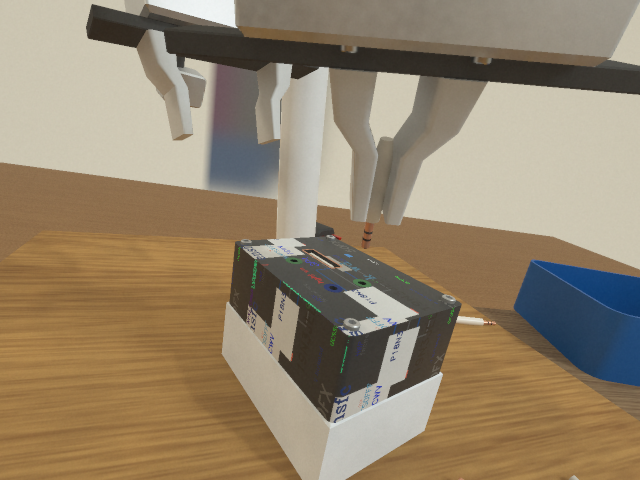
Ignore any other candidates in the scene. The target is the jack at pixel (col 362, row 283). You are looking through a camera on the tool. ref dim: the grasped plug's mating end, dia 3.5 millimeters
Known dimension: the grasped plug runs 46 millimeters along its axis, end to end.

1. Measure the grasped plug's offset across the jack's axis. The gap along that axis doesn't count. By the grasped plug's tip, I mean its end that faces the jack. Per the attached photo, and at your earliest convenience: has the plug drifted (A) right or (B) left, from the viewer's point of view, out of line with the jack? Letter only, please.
B
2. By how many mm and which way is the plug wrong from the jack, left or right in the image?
2.2 mm left
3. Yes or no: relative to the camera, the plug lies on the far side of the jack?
No
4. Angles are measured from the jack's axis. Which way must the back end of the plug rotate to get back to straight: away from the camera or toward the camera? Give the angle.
Away from the camera, 18°
